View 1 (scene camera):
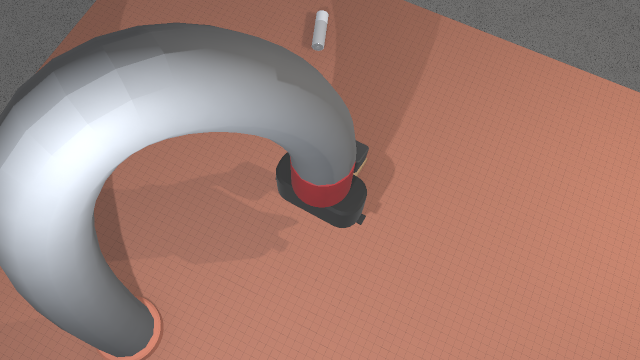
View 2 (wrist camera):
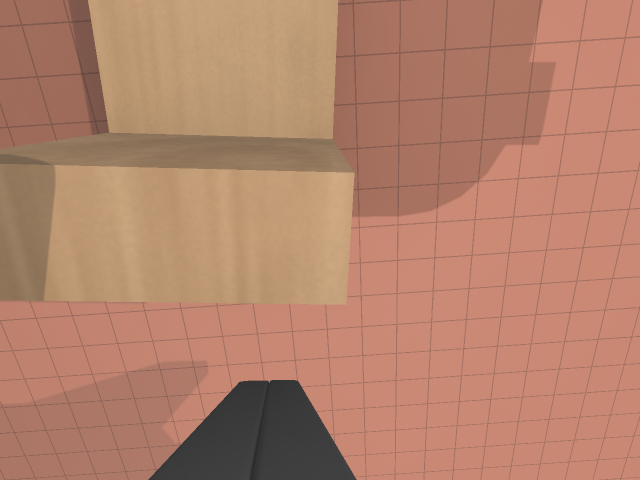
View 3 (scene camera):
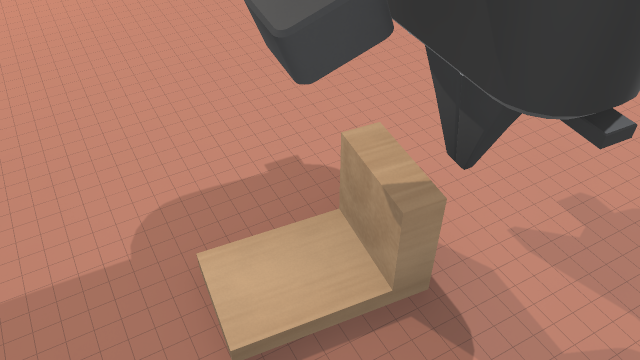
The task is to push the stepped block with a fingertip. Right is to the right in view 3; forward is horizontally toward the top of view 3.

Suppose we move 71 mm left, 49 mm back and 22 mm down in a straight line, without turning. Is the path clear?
No
